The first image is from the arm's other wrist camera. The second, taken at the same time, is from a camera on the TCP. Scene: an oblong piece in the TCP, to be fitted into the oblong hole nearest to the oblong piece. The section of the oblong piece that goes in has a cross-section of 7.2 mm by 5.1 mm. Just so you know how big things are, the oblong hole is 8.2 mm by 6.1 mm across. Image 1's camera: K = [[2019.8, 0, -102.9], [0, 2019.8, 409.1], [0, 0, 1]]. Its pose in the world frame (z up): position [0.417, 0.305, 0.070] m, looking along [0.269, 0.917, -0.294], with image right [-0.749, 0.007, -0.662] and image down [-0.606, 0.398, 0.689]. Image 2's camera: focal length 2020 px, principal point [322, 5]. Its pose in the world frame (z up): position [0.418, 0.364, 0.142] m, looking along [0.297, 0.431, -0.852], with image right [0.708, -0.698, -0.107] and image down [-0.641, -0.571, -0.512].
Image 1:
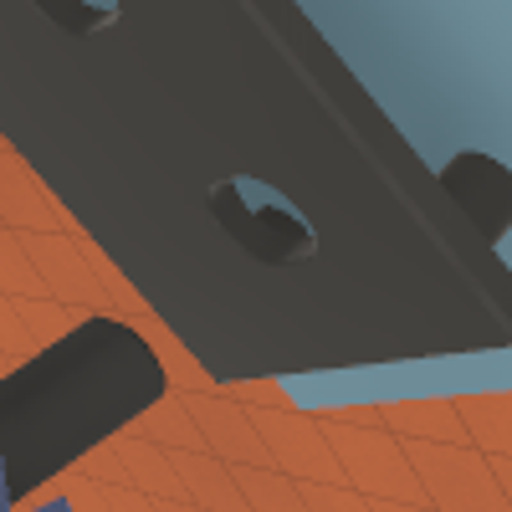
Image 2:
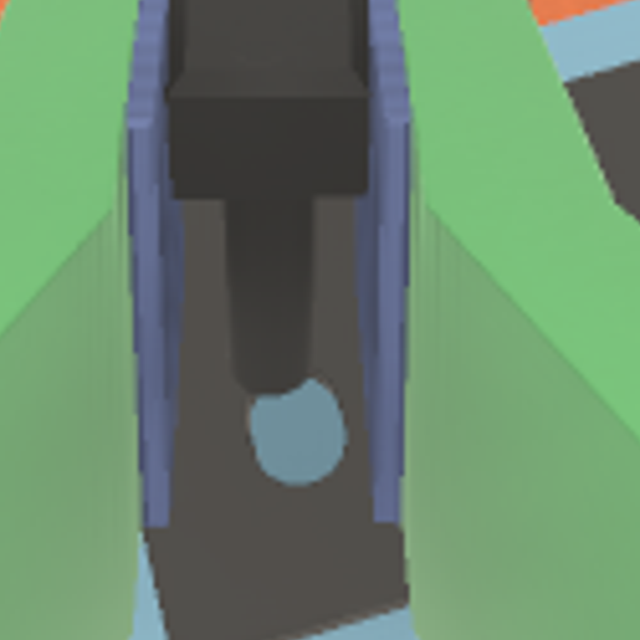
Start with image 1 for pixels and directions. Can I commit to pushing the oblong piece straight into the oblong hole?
Not yet. Tilt the oblong piece's rear end 11° to the right and 5° nearer to the camera, pivoting on its leading end. Turn it 13° anticlockwise, as seen from its rear end. Move the oblong piece 0.9 mm nearer to the camera. Then push it straight in.
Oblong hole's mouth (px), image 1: [259, 223]
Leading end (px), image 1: [133, 352]
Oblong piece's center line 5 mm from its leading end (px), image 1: [63, 402]
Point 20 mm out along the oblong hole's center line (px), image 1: [34, 467]
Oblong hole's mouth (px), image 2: [294, 422]
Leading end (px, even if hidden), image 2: [270, 349]
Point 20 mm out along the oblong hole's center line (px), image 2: [253, 305]
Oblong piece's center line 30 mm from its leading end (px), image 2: [268, 33]
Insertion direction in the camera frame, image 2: [0.11, 0.51, 0.85]
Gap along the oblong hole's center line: 10.8 mm
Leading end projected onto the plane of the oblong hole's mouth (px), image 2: [291, 409]
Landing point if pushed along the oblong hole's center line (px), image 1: [250, 224]
